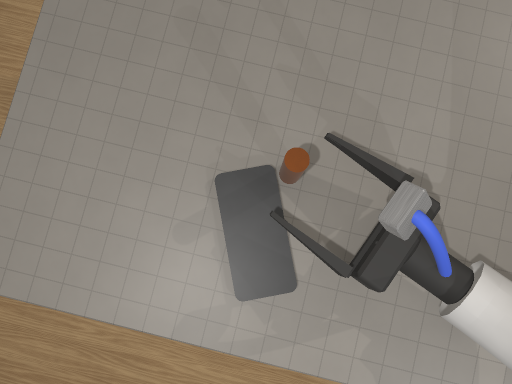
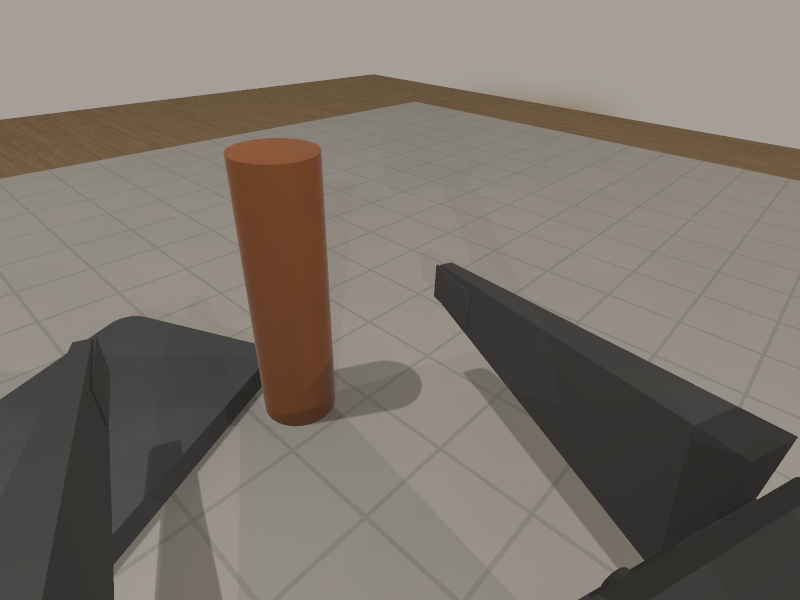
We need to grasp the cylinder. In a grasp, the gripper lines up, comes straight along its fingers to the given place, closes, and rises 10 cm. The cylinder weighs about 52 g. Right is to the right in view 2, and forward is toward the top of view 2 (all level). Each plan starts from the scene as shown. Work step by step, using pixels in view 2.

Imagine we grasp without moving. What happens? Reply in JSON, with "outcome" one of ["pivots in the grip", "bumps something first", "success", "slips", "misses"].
Open fingertips: (103, 354) and (434, 280)
Their height above the table: 4.8 cm
Way in: clear.
The fingers overlap it by 0.4 cm from their tips.
They meet a corner or a slope.
That's too steep for friction to hold.
Answer: {"outcome": "slips"}

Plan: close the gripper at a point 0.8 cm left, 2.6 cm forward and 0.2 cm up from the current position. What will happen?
Open fingertips: (118, 299) and (412, 244)
Their height above the table: 5.0 cm
Way in: clear.
The fingers overlap it by 3.1 cm from their tips.
Width at the pads: 2.6 cm
Once gripped, the pads press on it head-on.
Weight: about 52 g
Center of mass: (289, 295)
The pads can hold that.
Answer: It's held firmly, and lifts cleanly.

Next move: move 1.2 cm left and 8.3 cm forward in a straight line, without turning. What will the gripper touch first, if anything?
Path of the gripper's tip: (290, 312) to (298, 213)
Height above the table: 4.8 cm to 4.8 cm
Nothing is in the way.
Answer: Nothing
